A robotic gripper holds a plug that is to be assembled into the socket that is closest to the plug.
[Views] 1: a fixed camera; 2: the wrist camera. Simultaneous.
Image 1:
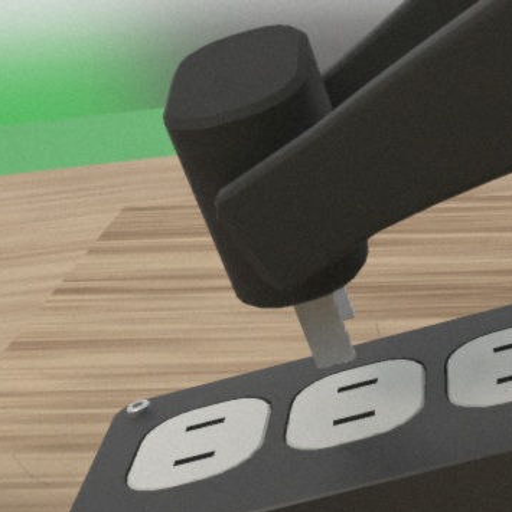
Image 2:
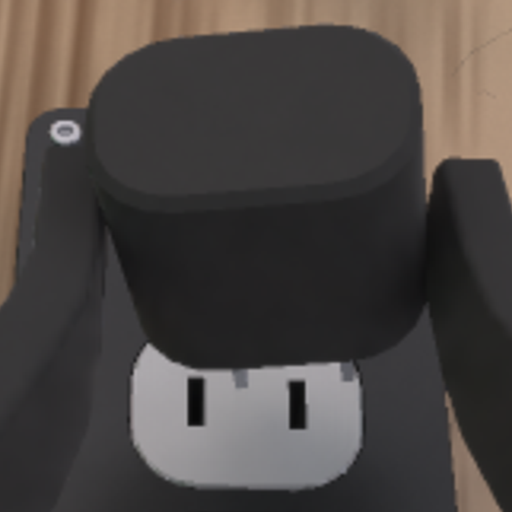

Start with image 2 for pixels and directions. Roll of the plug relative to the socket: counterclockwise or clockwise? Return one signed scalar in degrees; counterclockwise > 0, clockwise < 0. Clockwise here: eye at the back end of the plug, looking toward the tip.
0.2
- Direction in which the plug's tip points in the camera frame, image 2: [0.11, 0.54, 0.84]
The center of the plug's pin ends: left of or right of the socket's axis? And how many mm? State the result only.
Right, 5 mm
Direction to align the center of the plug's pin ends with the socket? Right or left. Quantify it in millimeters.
Left, 5 mm
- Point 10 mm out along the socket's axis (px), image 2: [252, 363]
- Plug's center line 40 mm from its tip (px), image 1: [254, 122]
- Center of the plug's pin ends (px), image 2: [294, 363]
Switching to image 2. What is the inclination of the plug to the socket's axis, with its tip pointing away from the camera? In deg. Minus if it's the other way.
1.7
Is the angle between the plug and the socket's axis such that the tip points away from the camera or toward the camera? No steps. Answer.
Away
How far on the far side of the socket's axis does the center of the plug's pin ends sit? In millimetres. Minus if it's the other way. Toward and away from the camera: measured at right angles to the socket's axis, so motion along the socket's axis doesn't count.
2
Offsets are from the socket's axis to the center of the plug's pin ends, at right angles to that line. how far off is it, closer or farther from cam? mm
farther, 2 mm
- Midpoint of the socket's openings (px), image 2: [247, 402]
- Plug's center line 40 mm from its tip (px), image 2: [259, 162]
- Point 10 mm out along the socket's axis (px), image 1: [337, 346]
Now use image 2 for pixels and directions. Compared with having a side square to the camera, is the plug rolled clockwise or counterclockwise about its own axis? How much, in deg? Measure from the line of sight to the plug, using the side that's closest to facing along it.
Clockwise, 6.5°
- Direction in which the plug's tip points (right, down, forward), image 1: [0.26, 0.77, 0.58]
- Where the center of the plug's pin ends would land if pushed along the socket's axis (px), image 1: [353, 389]
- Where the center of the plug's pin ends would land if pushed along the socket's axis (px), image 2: [287, 398]
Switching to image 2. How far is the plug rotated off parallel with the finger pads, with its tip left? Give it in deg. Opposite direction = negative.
-10.5
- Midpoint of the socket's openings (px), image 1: [355, 401]
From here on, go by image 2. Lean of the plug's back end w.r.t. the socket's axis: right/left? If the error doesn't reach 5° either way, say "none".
Left
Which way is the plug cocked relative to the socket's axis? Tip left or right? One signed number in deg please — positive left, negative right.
-10.3
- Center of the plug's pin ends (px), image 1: [337, 341]
